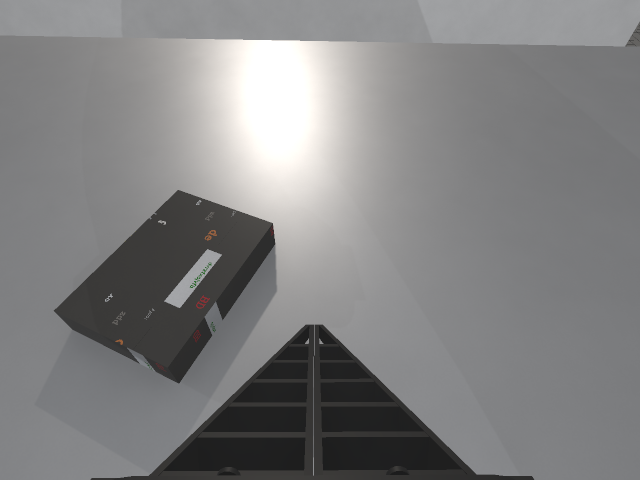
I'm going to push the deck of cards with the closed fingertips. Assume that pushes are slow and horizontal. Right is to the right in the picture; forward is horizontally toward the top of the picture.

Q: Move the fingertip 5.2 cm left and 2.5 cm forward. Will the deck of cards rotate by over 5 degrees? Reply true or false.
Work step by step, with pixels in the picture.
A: The push goes from [314, 330] to [207, 281].
In the picture, it goes mostly left.
The center of mass is at [178, 273]. Projected to the push's height, it's at [176, 269].
The push's line passes through the center of mass.
Pushing left, through the center of mass, slides it with almost no turn.
Answer: false
